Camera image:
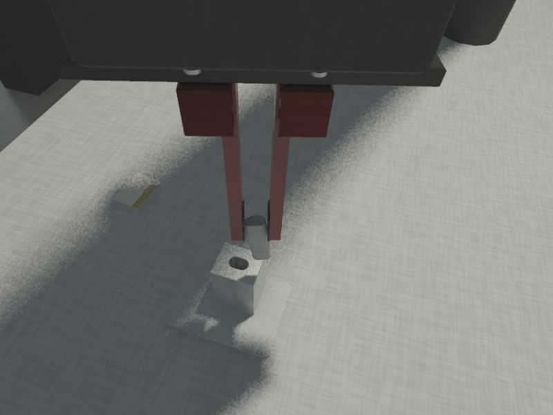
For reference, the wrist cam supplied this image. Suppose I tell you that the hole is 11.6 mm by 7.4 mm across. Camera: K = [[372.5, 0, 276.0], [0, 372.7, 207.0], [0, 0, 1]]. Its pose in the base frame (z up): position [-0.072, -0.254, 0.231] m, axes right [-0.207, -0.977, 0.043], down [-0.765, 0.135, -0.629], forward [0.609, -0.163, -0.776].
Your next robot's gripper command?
Swing the held oblong peg's top 6° to the right and 5° away from the viewer, pivoting on its tip. Roll it 20° clockwise, as seen from its top. Shift the held oblong peg 12.9 mm to the left and 7.3 mm away from the viewer. Then push it straight in.

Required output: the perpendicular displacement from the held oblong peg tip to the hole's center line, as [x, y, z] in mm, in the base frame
[9.0, 11.7, 0.0]

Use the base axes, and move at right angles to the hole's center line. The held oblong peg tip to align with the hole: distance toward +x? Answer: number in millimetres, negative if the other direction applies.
9.0

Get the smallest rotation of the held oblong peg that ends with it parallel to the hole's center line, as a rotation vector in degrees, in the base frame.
[7, 4, 0]

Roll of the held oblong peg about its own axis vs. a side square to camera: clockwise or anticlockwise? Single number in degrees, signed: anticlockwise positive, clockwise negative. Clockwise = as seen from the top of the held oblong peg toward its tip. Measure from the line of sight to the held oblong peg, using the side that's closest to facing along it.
-10

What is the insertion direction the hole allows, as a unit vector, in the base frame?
[0.00, 0.00, -1.00]
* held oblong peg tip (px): [261, 255]
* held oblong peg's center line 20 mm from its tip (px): [257, 236]
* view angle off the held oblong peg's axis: 27°
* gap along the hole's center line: 19.8 mm
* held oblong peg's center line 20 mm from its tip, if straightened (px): [262, 233]
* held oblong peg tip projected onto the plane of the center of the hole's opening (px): [261, 273]
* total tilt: 8°
